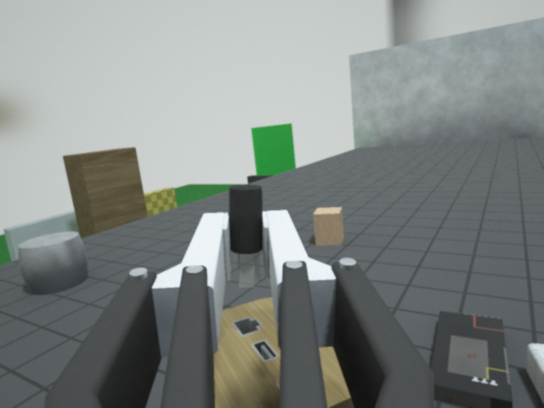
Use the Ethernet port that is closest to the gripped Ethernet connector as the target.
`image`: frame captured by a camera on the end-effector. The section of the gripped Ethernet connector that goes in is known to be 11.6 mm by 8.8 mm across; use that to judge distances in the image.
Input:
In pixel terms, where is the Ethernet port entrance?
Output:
[245, 326]
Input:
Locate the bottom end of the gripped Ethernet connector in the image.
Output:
[246, 282]
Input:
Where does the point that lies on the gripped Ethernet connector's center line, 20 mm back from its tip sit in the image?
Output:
[246, 236]
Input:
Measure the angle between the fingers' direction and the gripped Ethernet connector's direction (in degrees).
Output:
98
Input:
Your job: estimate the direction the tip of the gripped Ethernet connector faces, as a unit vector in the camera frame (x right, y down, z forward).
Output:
[0.00, 0.98, 0.17]
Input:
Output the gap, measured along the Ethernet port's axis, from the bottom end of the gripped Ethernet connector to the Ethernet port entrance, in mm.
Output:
21.2
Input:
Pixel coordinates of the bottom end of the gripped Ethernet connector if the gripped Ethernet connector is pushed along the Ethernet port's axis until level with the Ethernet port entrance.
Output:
[252, 327]
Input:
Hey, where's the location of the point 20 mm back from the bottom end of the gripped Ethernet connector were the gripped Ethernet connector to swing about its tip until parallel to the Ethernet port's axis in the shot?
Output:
[241, 237]
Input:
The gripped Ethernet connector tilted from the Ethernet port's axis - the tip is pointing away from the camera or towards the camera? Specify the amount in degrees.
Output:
1 deg towards
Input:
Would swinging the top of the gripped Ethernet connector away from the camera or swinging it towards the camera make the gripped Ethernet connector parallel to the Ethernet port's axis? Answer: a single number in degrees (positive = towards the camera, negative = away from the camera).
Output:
1
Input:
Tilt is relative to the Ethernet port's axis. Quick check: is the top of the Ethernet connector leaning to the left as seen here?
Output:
No.
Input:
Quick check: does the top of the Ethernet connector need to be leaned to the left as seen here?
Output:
Yes.
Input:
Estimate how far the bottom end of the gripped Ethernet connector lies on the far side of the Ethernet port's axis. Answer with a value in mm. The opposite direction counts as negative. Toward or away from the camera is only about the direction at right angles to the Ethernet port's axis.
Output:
-2.2
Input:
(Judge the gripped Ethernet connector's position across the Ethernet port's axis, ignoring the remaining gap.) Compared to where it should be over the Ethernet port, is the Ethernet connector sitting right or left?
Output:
right
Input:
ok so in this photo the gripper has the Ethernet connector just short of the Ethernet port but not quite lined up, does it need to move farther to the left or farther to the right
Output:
farther to the left
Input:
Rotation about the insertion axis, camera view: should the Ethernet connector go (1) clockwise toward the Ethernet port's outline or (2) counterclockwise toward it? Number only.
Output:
2
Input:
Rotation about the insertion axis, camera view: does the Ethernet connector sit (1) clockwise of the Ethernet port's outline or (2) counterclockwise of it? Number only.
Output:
1
